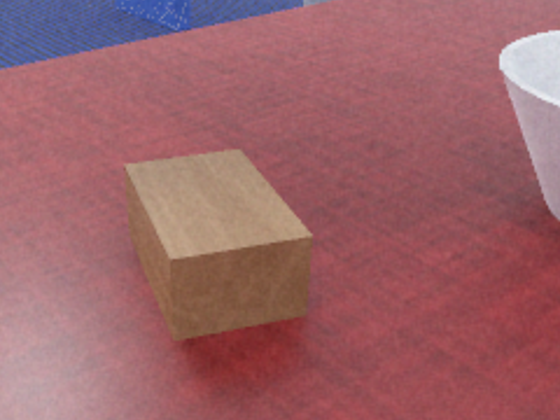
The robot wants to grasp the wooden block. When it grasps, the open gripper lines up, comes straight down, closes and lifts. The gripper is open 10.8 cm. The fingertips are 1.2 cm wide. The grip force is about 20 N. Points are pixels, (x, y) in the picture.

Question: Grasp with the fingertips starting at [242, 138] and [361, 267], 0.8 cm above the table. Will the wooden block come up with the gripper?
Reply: No.
